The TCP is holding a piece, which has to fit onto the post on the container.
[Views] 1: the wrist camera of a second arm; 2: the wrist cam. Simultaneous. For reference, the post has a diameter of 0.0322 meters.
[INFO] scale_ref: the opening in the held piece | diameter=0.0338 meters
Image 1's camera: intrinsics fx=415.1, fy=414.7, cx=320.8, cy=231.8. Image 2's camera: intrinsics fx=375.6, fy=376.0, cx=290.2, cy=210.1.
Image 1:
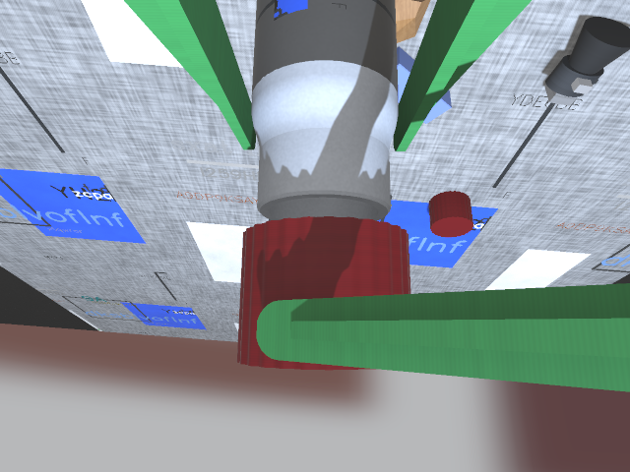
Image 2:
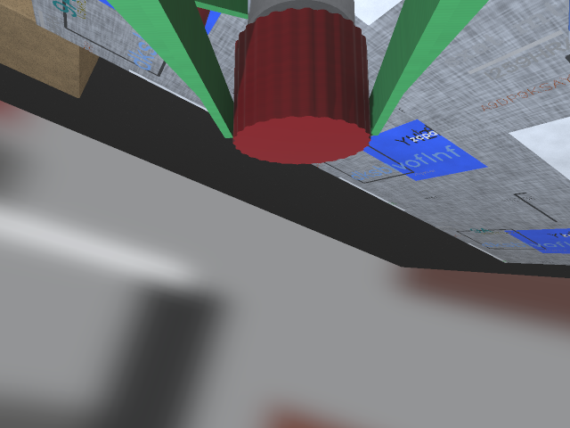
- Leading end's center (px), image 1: (325, 237)
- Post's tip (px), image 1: (323, 213)
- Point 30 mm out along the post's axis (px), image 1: (322, 340)
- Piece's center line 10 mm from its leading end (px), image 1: (325, 278)
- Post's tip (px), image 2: (301, 36)
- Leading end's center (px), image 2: (300, 53)
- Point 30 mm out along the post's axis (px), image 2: (302, 131)
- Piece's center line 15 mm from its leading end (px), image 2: (301, 100)
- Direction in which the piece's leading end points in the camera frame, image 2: [-0.01, -0.99, 0.17]
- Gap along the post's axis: 6 mm
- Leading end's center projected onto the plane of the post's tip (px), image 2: (300, 34)
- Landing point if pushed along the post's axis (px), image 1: (325, 212)
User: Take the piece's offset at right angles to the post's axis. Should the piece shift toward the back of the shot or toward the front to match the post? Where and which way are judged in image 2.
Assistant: Toward the back
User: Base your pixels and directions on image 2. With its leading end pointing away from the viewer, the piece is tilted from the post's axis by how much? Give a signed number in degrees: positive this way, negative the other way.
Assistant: 0
